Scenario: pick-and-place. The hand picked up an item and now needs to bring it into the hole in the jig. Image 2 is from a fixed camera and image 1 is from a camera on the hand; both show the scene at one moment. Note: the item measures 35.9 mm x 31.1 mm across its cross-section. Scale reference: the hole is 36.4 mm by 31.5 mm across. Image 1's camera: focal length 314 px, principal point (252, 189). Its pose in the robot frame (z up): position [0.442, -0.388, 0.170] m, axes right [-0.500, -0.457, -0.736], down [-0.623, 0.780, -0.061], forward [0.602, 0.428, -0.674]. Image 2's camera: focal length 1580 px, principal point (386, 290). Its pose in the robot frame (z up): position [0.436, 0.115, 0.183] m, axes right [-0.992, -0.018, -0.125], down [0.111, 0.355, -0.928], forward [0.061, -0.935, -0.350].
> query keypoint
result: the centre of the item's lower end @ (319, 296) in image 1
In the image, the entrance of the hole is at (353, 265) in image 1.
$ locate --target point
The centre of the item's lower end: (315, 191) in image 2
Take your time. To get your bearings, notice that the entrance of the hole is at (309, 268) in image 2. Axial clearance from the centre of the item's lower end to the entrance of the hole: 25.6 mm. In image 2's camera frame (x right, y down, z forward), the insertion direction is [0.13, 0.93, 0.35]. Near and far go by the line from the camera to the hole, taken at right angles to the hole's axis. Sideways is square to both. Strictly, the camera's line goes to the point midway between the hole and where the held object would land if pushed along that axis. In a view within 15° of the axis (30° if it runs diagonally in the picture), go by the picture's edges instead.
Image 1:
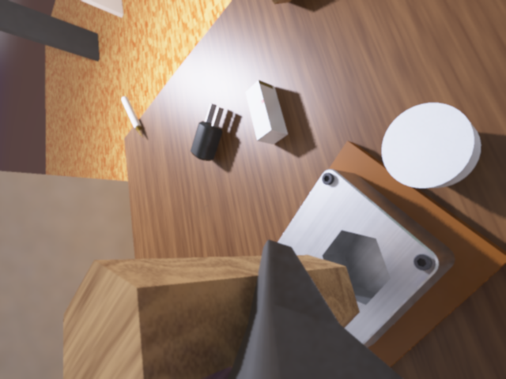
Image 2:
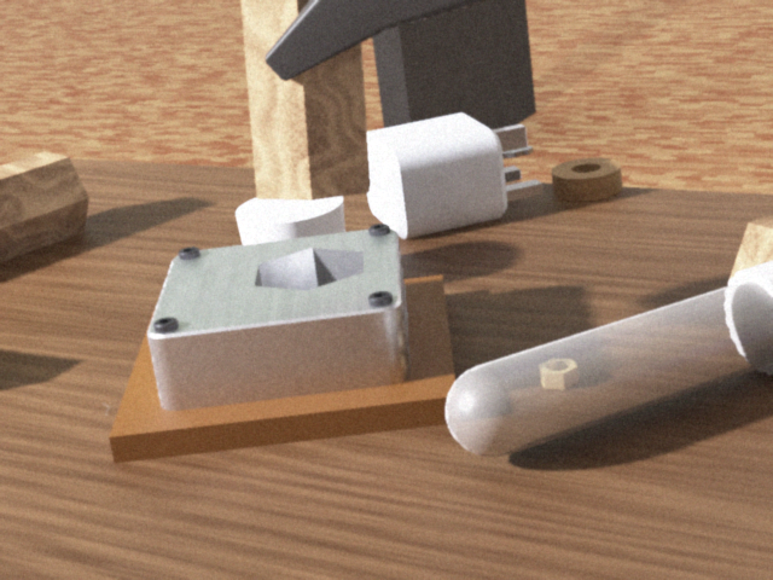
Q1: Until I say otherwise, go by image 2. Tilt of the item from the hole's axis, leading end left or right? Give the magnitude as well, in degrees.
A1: left, 4 degrees
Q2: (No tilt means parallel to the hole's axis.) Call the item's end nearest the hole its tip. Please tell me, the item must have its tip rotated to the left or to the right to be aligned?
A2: To the right.
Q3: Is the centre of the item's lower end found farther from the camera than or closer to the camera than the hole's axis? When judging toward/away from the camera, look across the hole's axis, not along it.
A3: closer
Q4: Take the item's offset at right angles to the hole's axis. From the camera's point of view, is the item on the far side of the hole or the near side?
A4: The near side
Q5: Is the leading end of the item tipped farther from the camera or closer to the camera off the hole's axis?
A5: closer
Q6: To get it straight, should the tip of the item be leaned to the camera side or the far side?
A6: Lean it 9° to the far side.
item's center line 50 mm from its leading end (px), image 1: (243, 314)
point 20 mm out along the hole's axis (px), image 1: (329, 270)
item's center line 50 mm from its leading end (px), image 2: (301, 10)
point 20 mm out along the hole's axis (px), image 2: (300, 203)
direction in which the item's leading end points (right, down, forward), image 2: [0.06, 0.98, 0.20]
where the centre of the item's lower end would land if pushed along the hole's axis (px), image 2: (327, 276)
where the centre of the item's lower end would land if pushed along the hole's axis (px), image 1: (350, 287)
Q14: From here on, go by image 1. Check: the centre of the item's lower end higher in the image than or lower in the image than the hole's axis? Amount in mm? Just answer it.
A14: lower, 9.1 mm
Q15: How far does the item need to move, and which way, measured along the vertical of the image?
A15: 9.1 mm toward the top
